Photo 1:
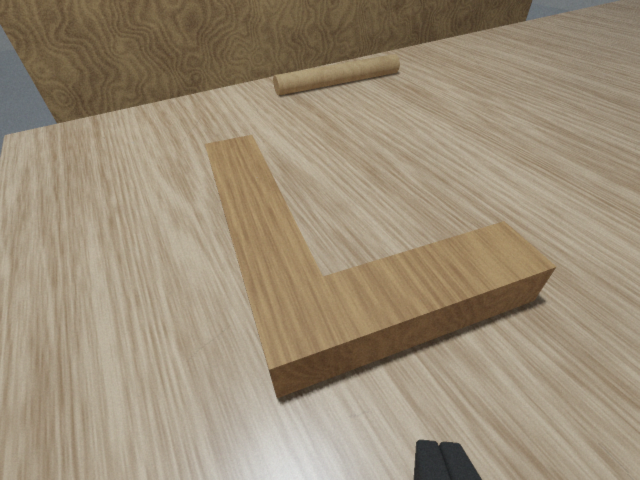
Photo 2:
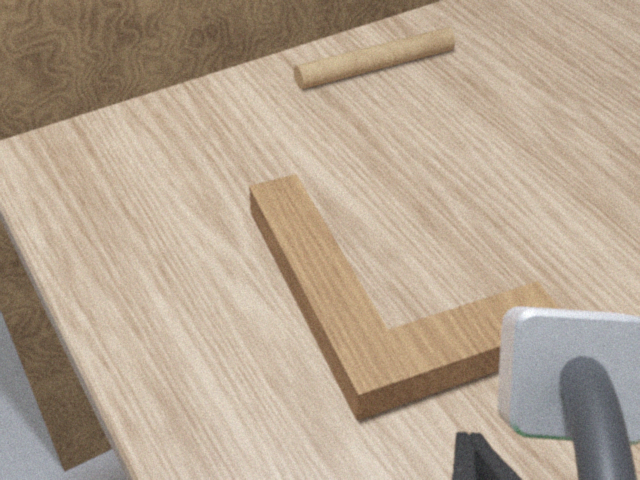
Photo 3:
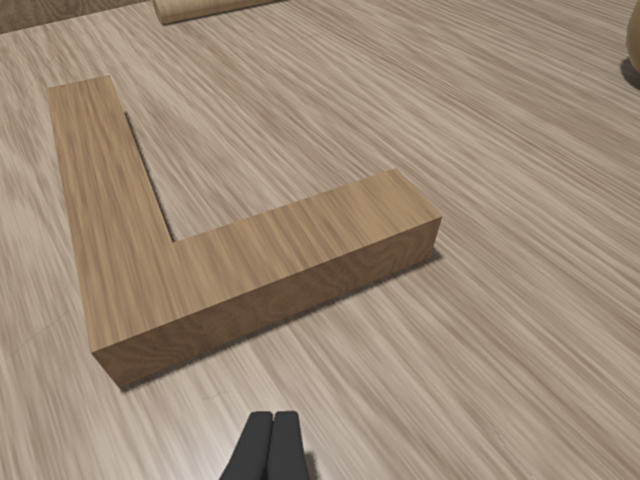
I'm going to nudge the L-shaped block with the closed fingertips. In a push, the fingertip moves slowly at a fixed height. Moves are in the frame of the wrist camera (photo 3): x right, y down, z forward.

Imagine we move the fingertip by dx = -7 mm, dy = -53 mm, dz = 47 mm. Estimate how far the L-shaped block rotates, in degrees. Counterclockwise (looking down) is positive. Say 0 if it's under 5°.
13
